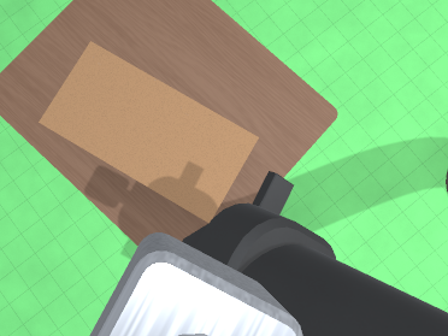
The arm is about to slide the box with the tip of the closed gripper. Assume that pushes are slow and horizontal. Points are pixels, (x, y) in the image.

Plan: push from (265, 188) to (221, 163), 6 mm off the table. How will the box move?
It slides along with almost no turn.
